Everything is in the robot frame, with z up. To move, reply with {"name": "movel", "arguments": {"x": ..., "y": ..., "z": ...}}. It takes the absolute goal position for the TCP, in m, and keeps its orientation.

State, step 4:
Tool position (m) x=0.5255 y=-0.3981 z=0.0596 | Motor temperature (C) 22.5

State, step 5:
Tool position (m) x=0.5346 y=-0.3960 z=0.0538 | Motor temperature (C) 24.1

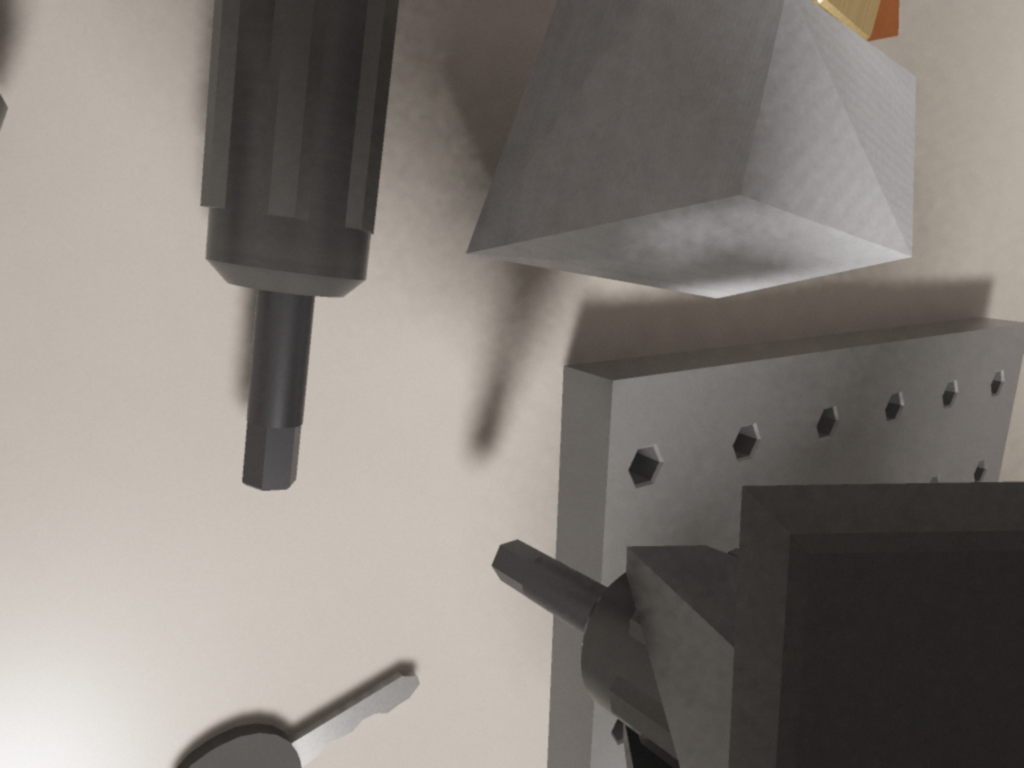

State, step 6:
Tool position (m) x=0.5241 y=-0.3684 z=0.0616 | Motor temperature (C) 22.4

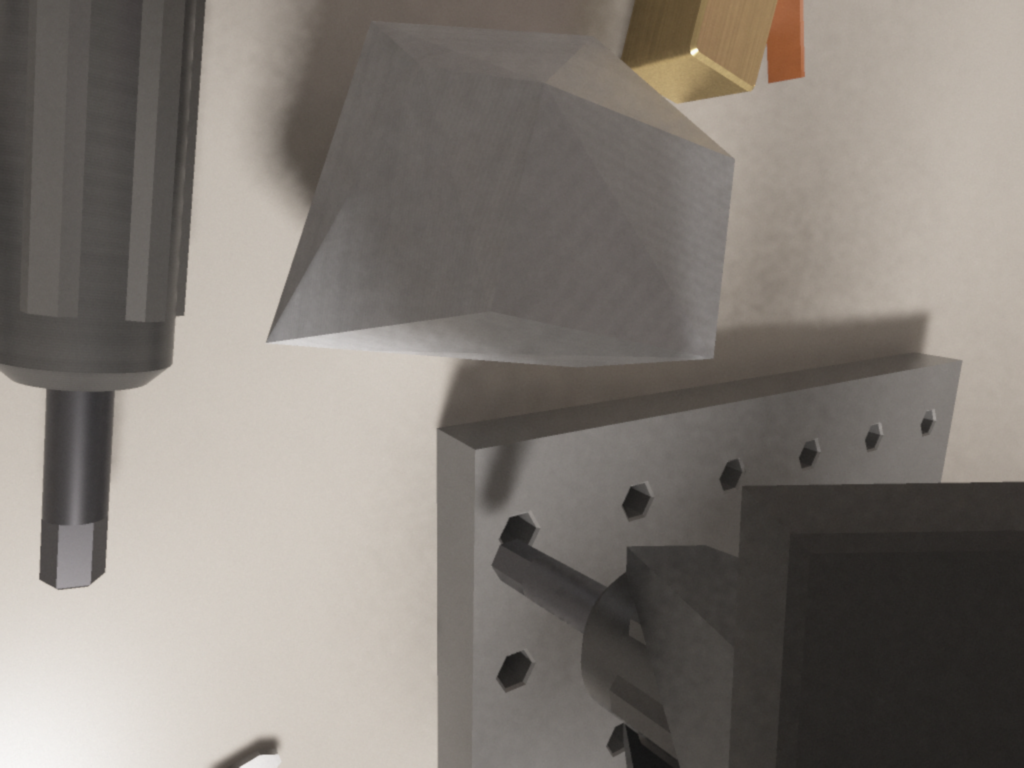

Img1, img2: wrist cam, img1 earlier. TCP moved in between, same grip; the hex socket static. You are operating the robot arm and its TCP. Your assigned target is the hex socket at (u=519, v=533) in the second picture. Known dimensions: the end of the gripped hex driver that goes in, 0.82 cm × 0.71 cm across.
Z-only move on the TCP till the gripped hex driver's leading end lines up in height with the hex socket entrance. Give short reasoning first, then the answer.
Now at x=0.5241 y=-0.3684 z=0.0616
Move by x=0.0000 y=0.0000 z=-0.0092
x: 0.5241 + 0.0000 = 0.5241
y: -0.3684 + 0.0000 = -0.3684
z: 0.0616 - 0.0092 = 0.0524
=> {"name": "movel", "arguments": {"x": 0.5241, "y": -0.3684, "z": 0.0524}}
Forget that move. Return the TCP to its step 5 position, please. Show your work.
Now at x=0.5241 y=-0.3684 z=0.0616
Move by x=0.0105 y=-0.0276 z=-0.0078
x: 0.5241 + 0.0105 = 0.5346
y: -0.3684 - 0.0276 = -0.3960
z: 0.0616 - 0.0078 = 0.0538
=> {"name": "movel", "arguments": {"x": 0.5346, "y": -0.3960, "z": 0.0538}}
